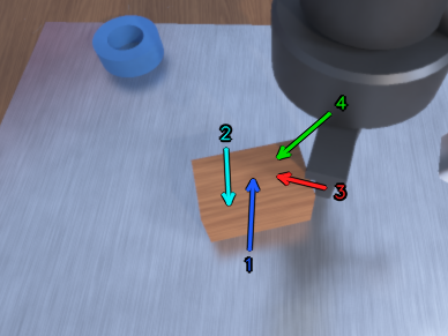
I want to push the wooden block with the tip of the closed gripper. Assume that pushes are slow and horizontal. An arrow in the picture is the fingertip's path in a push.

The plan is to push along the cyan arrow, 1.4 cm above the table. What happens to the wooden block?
It slides, and turns counterclockwise by about 45° (seen from above).
